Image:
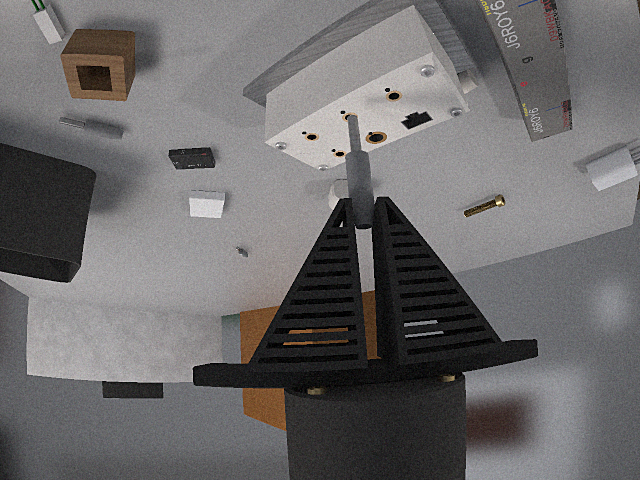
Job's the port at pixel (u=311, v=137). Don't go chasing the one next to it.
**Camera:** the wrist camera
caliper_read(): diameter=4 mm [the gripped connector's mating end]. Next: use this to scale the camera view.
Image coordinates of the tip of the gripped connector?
(352, 116)
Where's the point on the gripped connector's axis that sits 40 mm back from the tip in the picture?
(362, 213)
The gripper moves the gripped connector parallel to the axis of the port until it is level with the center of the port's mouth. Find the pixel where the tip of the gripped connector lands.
(350, 101)
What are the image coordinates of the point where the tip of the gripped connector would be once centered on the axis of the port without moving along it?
(312, 151)
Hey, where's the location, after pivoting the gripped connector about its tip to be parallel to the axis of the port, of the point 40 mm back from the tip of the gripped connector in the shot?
(362, 213)
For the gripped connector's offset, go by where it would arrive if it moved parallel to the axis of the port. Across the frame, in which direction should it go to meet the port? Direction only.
left
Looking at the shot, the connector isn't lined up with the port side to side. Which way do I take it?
Left
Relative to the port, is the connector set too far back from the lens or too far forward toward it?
Too far forward toward the lens, 23.1 mm.
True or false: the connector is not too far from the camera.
True
